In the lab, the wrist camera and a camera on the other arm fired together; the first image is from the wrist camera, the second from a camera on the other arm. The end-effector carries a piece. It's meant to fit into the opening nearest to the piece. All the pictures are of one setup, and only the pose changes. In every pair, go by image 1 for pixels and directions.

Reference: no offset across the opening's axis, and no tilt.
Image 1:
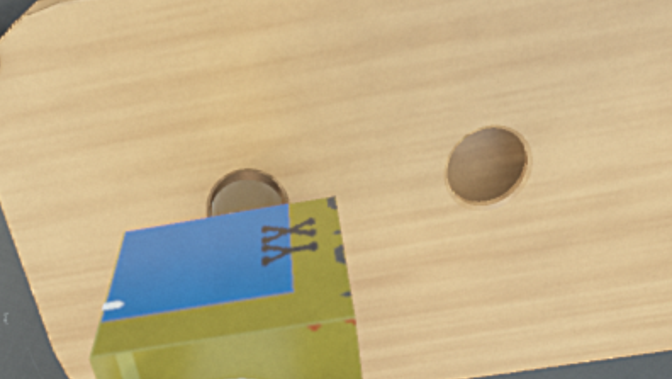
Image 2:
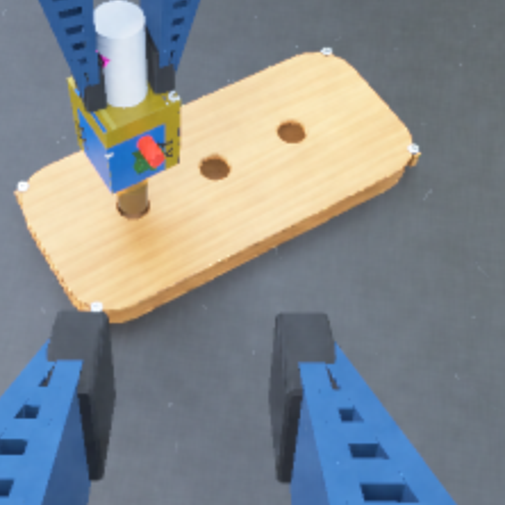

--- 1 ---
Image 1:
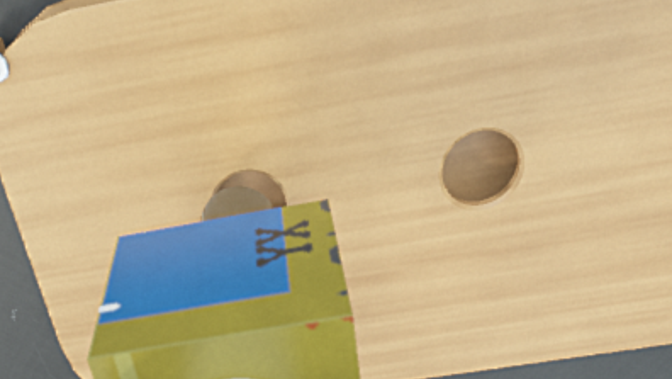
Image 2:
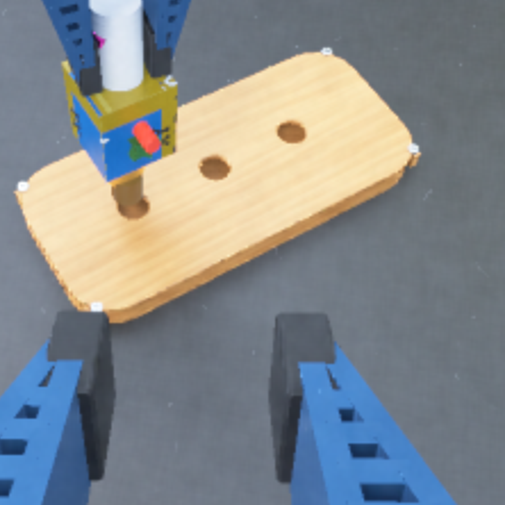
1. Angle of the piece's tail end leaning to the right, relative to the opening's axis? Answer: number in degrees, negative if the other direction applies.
1
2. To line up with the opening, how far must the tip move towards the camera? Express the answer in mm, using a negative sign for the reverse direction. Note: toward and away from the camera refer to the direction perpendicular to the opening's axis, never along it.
-1
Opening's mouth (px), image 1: (249, 209)

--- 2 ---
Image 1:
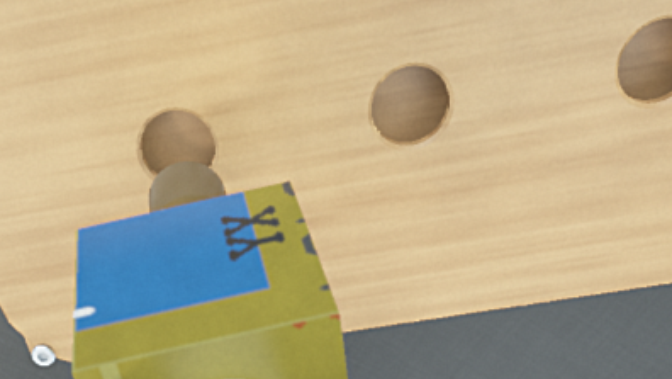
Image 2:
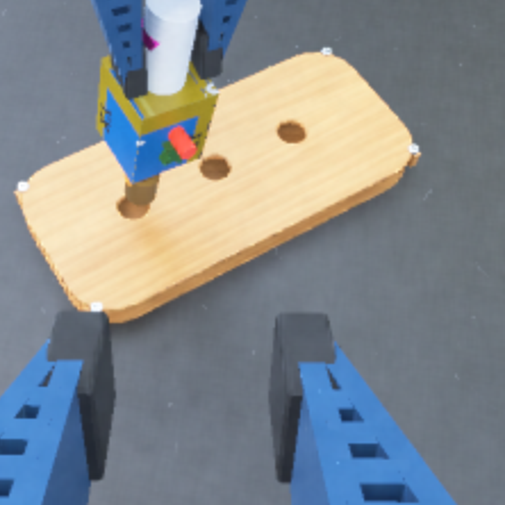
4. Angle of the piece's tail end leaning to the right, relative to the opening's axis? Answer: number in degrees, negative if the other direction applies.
8
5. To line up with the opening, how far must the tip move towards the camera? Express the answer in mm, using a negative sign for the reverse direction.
3
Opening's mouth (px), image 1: (177, 150)
